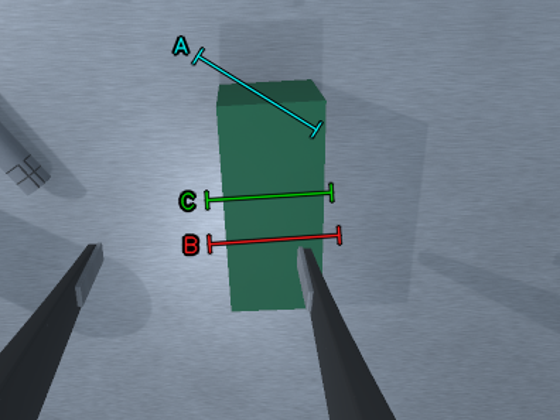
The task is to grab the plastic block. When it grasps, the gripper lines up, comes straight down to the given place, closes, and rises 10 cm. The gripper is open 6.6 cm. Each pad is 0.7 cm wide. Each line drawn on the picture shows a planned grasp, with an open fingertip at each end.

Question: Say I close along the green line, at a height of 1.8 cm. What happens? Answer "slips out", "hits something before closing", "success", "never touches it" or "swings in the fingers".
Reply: success
